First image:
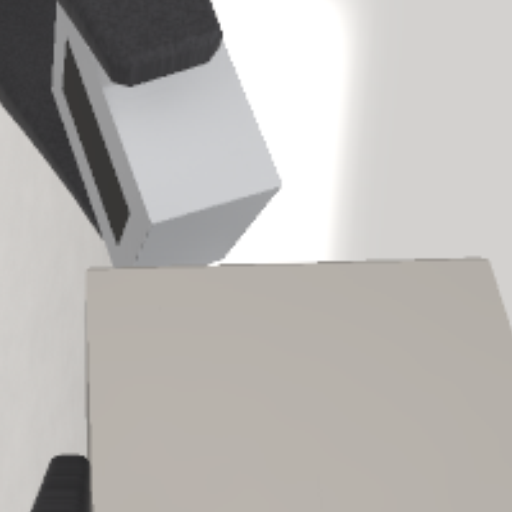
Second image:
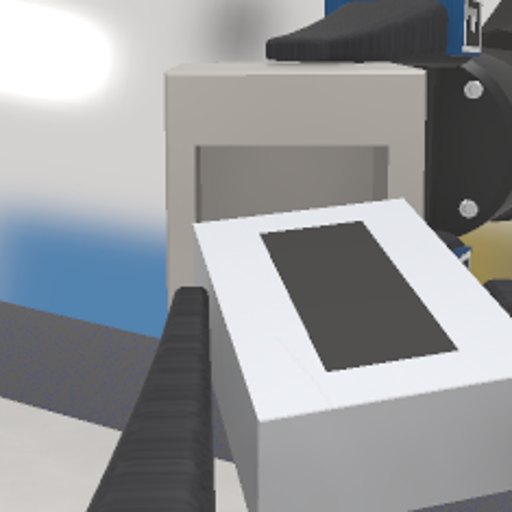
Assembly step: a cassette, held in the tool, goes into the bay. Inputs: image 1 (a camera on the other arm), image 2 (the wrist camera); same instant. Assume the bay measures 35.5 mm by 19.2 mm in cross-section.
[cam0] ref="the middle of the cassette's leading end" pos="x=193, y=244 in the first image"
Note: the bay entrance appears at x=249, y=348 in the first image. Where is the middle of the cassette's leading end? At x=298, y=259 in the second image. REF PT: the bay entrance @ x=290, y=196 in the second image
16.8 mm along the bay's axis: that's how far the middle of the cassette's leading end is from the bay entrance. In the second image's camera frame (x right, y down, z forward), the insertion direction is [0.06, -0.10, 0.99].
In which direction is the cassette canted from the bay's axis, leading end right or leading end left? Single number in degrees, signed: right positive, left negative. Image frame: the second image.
-15
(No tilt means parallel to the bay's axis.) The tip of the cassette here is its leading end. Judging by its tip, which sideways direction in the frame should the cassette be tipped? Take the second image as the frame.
Right
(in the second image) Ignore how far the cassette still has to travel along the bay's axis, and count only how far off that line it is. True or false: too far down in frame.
True
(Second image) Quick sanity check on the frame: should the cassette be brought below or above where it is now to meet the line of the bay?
Above
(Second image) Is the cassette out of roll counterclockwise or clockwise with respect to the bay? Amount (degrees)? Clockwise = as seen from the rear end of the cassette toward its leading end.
2 deg counterclockwise
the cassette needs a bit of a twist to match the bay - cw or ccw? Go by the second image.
cw
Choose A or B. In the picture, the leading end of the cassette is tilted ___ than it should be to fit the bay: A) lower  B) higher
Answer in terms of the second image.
B
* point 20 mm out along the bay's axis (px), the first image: x=232, y=226
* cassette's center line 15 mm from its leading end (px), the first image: x=159, y=154
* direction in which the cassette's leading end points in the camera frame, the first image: [0.32, 0.91, -0.25]
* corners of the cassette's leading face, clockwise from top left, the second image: x=192, y=223, x=402, y=197, x=393, y=291, x=195, y=320
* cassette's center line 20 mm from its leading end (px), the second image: x=344, y=343
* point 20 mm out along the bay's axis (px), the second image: x=298, y=226
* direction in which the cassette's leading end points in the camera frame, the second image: [-0.20, -0.37, 0.91]
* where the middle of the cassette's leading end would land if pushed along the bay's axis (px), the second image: x=292, y=230
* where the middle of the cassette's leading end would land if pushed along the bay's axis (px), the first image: x=204, y=349
